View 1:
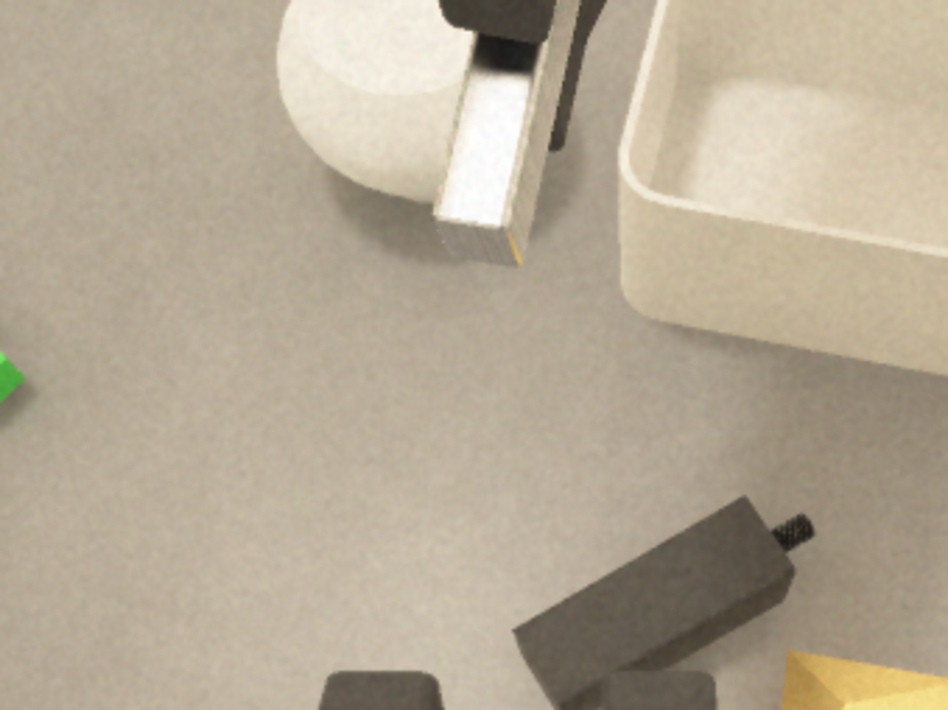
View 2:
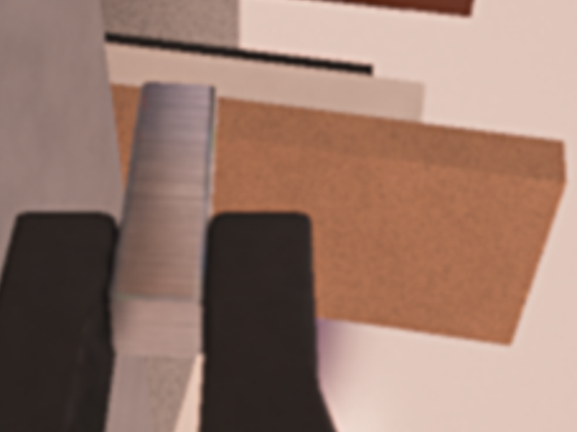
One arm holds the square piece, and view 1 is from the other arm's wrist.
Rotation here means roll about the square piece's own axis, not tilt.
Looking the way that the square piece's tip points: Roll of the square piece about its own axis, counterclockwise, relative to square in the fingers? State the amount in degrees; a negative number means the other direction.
-4
